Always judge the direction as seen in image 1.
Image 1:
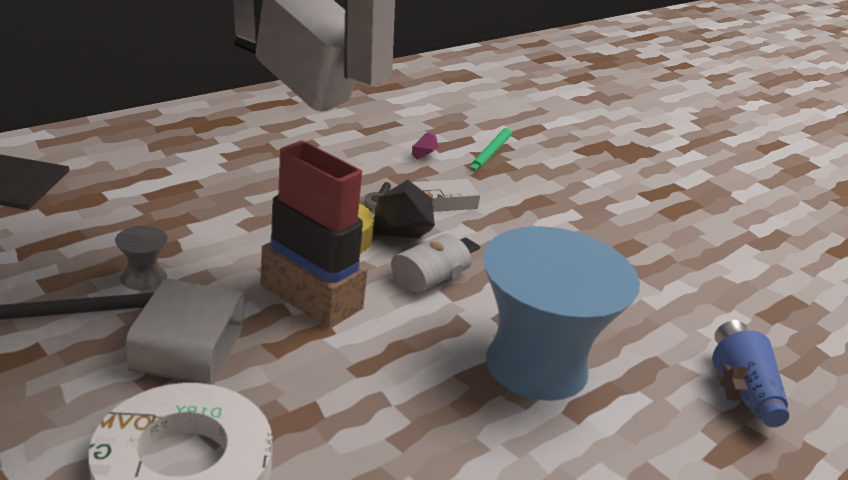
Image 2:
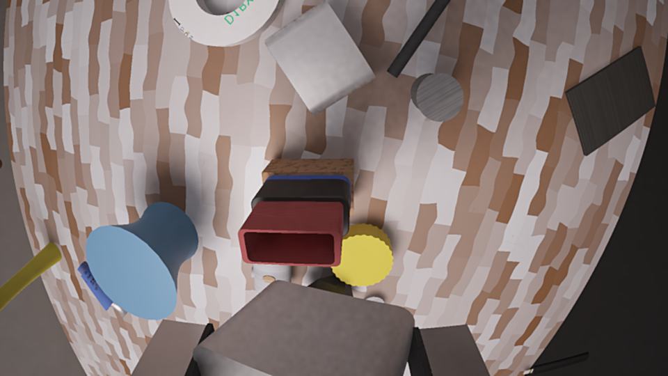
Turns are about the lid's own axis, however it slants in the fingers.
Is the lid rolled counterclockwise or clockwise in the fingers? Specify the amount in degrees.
clockwise, 1.8°
